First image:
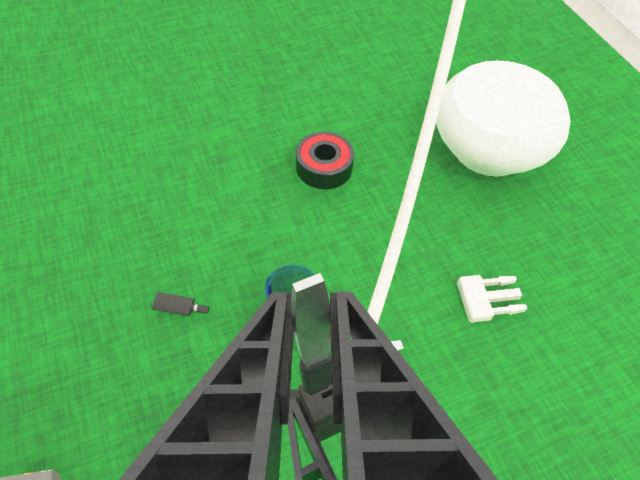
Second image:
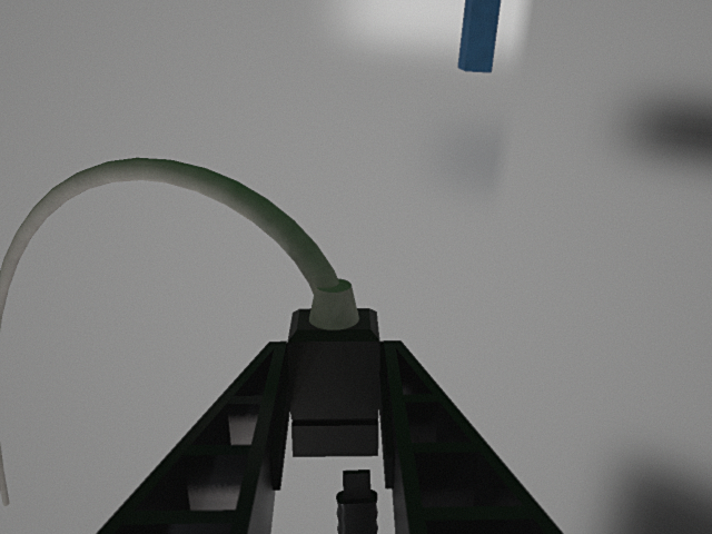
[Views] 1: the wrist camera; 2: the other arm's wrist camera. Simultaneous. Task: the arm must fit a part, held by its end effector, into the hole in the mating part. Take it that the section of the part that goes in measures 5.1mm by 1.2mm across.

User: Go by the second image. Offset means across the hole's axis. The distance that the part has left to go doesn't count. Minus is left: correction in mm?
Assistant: -3.7 mm

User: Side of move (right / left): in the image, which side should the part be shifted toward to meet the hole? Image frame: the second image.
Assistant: Left

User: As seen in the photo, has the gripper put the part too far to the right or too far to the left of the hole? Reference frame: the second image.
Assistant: It has put it too far to the right.
